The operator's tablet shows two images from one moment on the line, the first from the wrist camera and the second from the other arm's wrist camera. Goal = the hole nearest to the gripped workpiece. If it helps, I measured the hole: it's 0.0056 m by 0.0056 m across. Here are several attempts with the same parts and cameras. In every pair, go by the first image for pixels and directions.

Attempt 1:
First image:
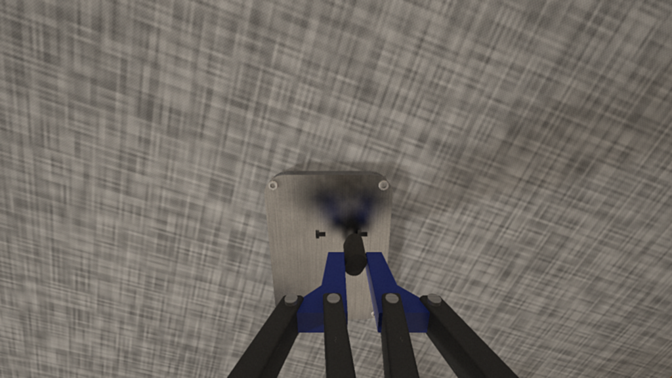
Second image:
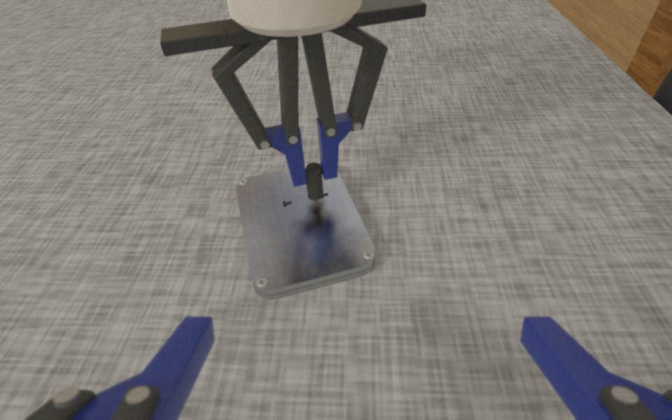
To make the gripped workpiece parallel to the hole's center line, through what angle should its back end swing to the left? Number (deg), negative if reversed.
0

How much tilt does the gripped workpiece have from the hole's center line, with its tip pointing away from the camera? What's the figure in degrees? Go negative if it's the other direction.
0

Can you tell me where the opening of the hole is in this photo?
[362, 234]

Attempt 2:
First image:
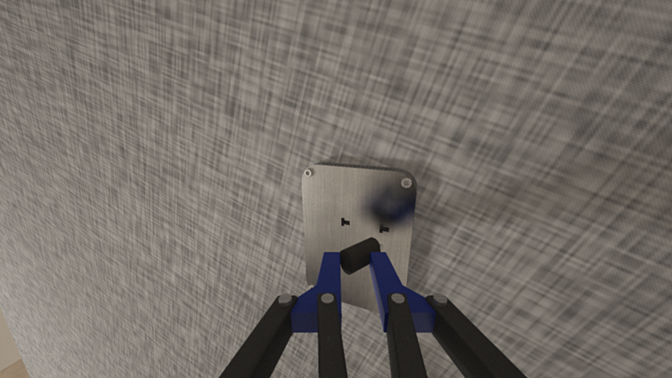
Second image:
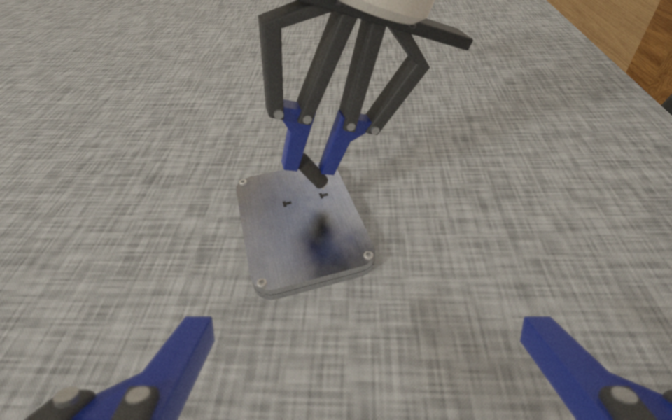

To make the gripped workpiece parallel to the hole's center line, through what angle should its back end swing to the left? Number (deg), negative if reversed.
-28

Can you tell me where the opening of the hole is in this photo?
[384, 229]
